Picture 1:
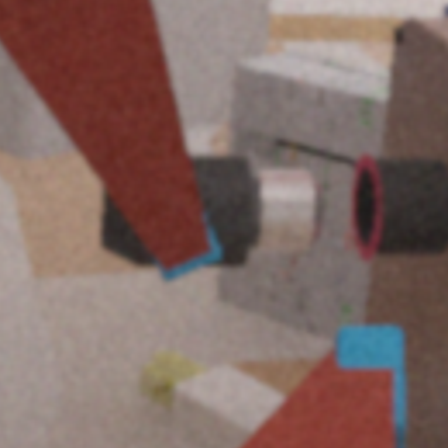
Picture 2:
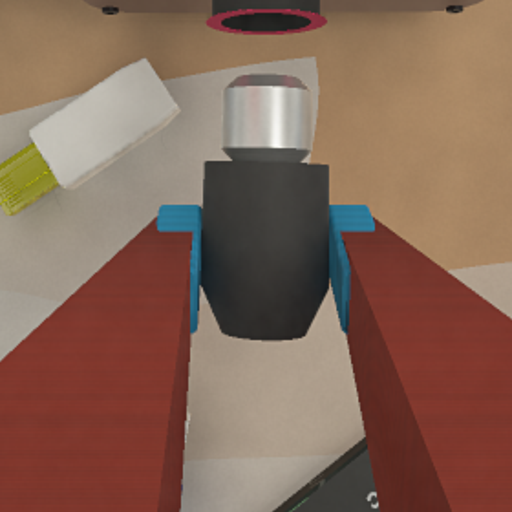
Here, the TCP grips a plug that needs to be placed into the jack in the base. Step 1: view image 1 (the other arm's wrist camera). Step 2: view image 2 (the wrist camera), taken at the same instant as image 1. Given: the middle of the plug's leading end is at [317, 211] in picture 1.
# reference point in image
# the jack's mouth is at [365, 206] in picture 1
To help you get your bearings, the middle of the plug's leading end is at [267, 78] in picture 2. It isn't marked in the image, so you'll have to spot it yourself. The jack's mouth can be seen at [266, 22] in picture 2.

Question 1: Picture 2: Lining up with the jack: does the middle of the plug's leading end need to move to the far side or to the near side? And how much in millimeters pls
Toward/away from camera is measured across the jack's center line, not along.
near side, 0.8 mm

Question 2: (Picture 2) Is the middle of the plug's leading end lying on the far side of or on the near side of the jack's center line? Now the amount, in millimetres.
far side, 0.8 mm

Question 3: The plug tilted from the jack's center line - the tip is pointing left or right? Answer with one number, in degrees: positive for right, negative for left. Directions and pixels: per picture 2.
1.7

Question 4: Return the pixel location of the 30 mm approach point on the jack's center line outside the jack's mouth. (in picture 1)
[209, 207]

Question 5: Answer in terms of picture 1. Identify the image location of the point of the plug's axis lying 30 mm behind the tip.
[156, 210]

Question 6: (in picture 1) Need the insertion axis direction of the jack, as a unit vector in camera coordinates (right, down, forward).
[0.95, 0.05, 0.29]

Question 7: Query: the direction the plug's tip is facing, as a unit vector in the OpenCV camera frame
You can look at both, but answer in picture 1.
[0.96, 0.05, 0.27]

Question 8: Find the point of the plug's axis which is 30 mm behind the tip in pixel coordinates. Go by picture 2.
[264, 266]

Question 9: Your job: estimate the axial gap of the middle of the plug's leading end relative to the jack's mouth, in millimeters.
9.4 mm

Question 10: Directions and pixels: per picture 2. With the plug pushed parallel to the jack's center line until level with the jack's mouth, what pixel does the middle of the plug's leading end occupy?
[267, 23]

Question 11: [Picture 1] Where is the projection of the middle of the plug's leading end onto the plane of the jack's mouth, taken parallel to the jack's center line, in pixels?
[365, 211]
